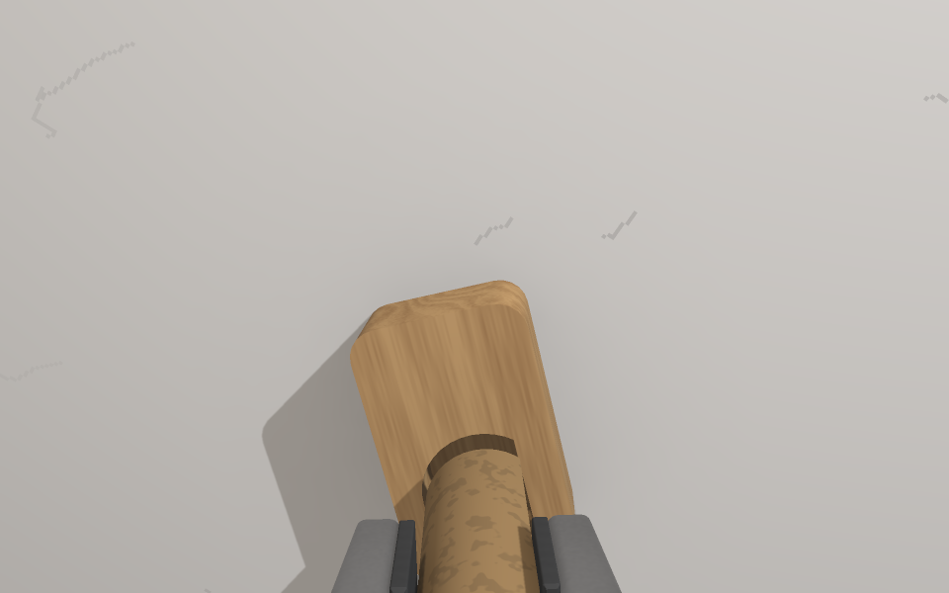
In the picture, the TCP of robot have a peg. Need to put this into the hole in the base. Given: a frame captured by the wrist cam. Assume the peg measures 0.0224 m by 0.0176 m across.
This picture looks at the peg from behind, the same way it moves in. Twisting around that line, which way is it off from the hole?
Clockwise.

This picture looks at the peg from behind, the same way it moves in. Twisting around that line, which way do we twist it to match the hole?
Counterclockwise.

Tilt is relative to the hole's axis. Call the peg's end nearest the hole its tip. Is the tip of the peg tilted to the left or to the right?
The tip is tilted to the left.

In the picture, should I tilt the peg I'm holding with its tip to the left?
No

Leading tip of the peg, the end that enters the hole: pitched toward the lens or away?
Away

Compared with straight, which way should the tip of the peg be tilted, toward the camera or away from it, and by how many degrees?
Toward the camera, 2°
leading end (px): [485, 504]
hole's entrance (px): [486, 493]
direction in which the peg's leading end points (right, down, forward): [-0.01, -0.25, 0.97]
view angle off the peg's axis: 29°
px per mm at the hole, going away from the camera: 4.7

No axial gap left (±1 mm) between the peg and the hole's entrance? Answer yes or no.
no
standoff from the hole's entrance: 4 mm
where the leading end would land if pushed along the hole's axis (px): [486, 493]
